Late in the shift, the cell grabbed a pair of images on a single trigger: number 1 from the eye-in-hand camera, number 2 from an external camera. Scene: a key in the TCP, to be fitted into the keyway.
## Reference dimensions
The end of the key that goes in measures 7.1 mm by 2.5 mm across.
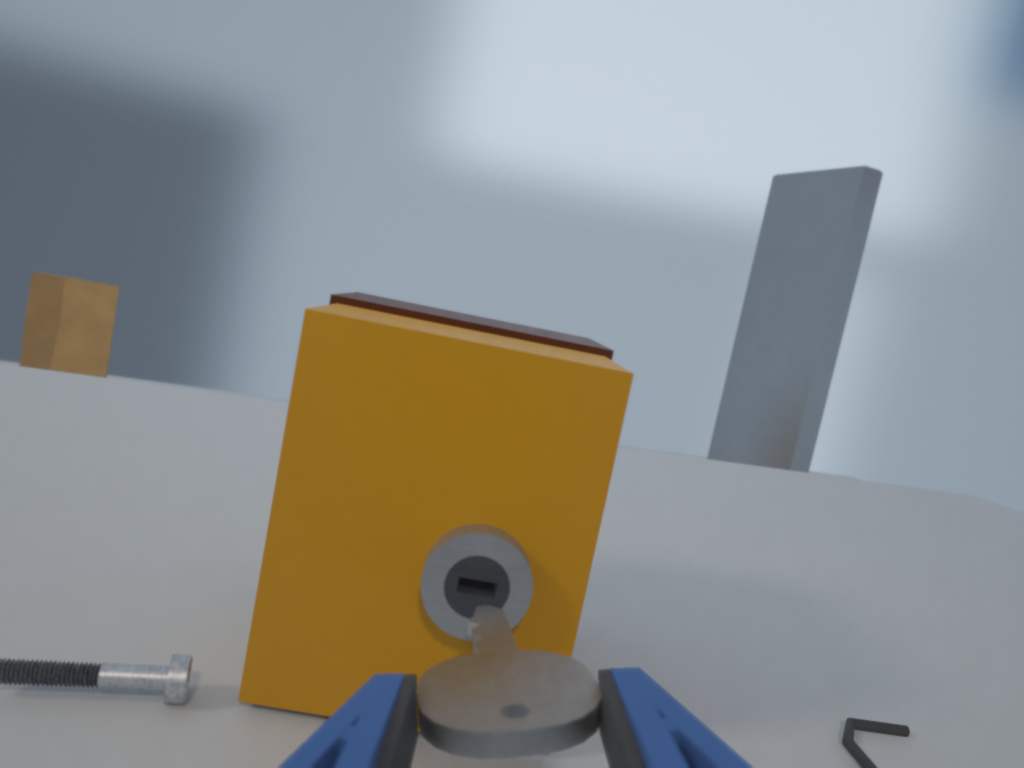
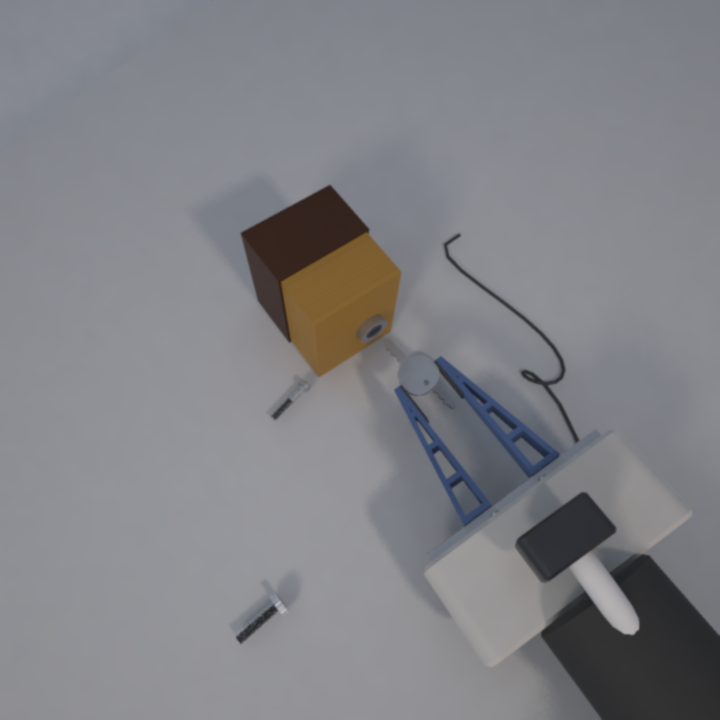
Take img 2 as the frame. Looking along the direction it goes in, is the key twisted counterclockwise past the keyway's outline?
Yes.
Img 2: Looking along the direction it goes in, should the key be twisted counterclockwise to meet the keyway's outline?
No.
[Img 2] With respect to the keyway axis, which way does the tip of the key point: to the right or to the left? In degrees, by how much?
6° left
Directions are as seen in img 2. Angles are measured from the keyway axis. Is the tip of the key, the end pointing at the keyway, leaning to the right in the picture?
No
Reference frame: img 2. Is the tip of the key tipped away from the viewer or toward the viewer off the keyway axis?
Away
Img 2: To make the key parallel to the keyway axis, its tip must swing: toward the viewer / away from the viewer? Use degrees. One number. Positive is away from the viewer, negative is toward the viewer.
-3
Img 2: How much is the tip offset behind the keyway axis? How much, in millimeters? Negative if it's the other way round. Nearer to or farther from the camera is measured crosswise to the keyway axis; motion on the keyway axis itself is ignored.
2.0
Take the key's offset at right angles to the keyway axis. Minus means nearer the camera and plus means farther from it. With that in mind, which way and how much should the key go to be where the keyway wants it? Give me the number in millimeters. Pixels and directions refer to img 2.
-2.0 mm
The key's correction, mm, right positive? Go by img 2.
-0.8 mm
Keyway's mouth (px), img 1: [476, 587]
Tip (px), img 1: [483, 612]
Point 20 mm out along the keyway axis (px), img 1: [477, 630]
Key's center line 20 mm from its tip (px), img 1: [495, 654]
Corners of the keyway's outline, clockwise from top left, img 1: [459, 576], [497, 583], [494, 598], [456, 591]
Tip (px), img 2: [382, 339]
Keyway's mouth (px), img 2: [374, 331]
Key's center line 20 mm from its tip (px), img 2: [402, 359]
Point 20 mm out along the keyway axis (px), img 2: [391, 353]
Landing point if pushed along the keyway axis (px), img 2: [375, 331]
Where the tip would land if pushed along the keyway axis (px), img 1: [482, 596]
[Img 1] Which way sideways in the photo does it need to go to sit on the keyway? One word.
left
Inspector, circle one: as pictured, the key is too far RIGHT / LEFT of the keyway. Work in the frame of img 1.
Right
